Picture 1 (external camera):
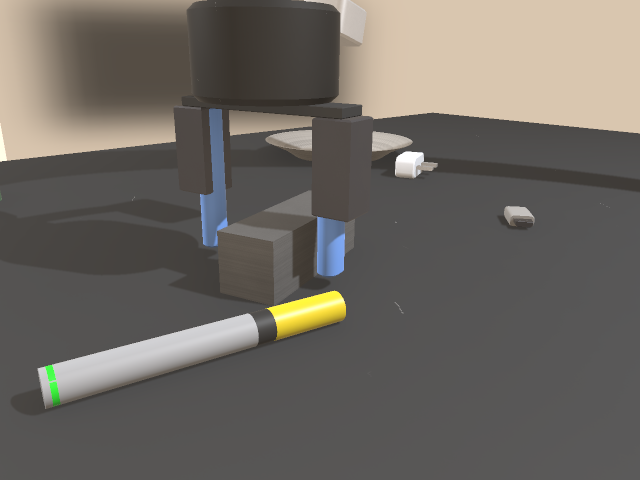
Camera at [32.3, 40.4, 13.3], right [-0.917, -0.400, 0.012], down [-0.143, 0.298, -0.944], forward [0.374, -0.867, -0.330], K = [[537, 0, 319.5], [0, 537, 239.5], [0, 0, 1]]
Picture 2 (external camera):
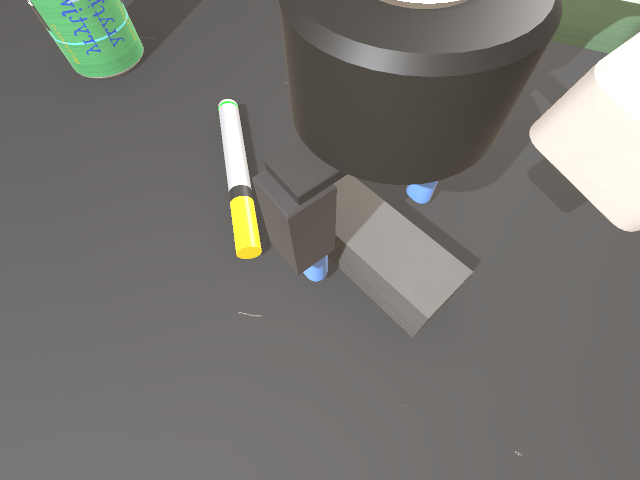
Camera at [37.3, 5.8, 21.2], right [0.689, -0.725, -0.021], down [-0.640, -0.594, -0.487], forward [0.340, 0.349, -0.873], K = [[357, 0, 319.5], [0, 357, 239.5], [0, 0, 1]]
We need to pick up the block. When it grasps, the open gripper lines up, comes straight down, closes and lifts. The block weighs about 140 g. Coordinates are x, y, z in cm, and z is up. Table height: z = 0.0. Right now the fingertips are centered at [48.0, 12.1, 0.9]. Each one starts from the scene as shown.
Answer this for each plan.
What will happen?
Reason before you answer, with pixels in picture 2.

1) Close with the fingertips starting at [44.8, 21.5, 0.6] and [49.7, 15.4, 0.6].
Open fingertips: [241, 184] and [348, 189]
Their height above the table: 0.6 cm
Way in: a finger hits the marker at [236, 174].
Answer: A finger hits the marker on the way in.

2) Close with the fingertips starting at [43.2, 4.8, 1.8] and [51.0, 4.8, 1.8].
Open fingertips: [419, 359] and [497, 261]
Their height above the table: 1.8 cm
Way in: clear.
The fingers overlap it by 2.0 cm from their tips.
They meet a corner or a slope.
That's too steep for friction to hold.
Answer: It slips out as the fingers close.

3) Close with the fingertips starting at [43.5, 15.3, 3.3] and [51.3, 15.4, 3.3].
Open fingertips: [282, 226] and [365, 151]
Their height above the table: 3.3 cm
Way in: clear.
The fingers overlap it by 0.5 cm from their tips.
Width at the pads: 3.7 cm
Once gripped, the pads press on it about 5° from head-on.
Weight: about 140 g
Center of mass: [369, 244], 4.2 cm horizontally from the middle of where it's gripped
The pads can hold that.
Answer: It's held firmly, and lifts cleanly.
